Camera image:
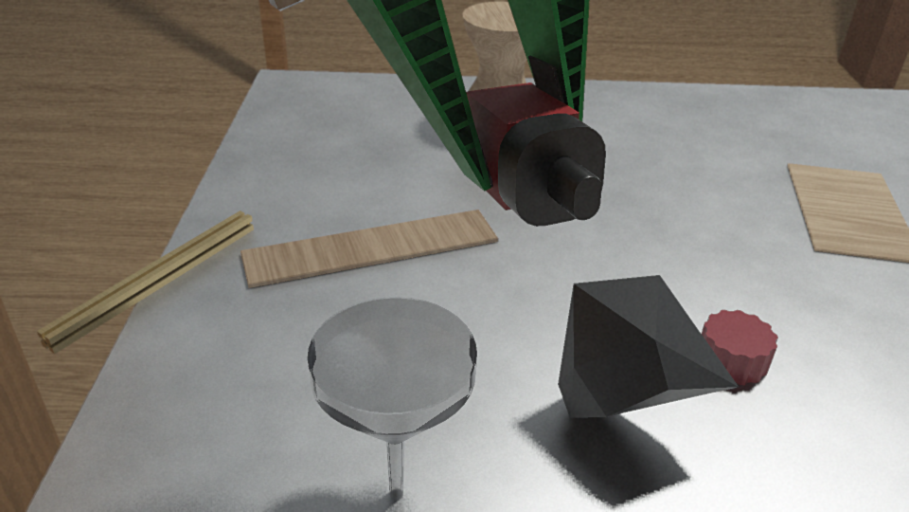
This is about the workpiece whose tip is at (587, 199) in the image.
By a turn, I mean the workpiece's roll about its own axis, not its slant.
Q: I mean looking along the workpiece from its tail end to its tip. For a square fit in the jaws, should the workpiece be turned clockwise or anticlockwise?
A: Clockwise

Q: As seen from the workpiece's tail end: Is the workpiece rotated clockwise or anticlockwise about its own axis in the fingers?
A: Anticlockwise

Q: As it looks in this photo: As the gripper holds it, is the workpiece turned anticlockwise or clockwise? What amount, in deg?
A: 17° clockwise
